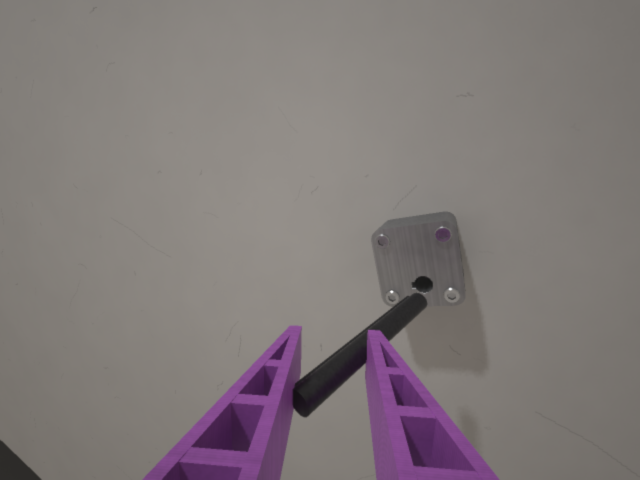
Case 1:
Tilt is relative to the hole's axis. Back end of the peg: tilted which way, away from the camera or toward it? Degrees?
Away from the camera, 6°
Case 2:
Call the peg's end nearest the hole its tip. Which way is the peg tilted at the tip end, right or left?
Right
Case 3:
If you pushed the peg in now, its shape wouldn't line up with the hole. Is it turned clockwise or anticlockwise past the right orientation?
It's turned clockwise past it.
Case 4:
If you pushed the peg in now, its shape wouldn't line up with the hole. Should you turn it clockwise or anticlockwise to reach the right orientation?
Turn it anticlockwise.
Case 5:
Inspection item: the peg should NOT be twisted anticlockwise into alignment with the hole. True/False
False
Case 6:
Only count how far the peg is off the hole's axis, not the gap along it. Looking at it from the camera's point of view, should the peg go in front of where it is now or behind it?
behind
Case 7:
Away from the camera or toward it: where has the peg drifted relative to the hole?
Toward it
